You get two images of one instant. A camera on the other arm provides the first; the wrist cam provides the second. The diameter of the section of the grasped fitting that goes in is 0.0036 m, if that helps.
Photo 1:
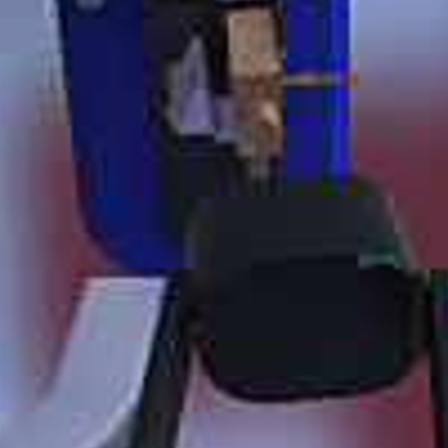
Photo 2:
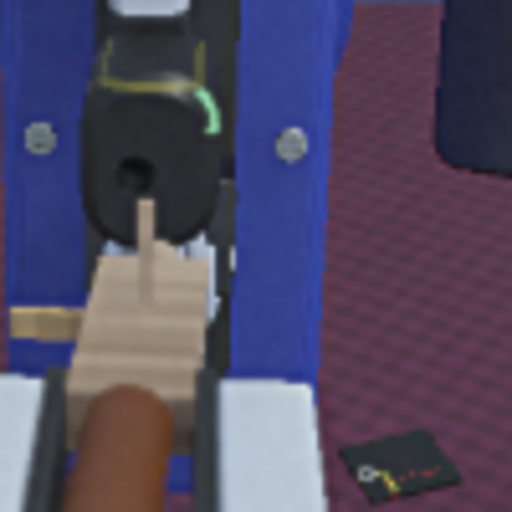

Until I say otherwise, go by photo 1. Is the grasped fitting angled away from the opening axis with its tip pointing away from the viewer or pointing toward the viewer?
toward

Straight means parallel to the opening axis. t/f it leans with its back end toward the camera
false
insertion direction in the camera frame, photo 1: [0.16, 0.50, -0.85]
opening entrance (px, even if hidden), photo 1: (284, 248)
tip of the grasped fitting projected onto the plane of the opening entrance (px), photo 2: (166, 177)

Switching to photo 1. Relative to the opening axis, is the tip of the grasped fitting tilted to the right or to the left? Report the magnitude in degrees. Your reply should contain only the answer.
2° left
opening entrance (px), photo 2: (135, 176)
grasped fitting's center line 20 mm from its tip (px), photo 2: (140, 361)
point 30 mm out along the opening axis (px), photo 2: (117, 316)

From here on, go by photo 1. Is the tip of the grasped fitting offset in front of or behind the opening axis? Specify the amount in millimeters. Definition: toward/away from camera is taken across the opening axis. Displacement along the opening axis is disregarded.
3.0 mm in front

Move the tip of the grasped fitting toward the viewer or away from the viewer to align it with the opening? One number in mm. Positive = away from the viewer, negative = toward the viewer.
3.0
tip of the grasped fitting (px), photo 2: (159, 258)
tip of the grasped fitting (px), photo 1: (262, 134)
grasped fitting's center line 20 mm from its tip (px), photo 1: (252, 67)
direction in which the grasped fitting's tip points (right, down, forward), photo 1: [0.12, 0.47, -0.87]
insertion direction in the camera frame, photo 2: [0.01, -0.49, 0.87]
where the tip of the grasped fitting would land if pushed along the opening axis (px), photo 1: (282, 219)
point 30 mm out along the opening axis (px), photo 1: (253, 116)

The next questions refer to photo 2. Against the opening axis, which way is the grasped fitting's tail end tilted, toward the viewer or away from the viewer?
toward

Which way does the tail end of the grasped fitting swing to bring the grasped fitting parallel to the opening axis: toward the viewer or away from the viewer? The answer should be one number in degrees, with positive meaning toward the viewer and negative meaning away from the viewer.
-2
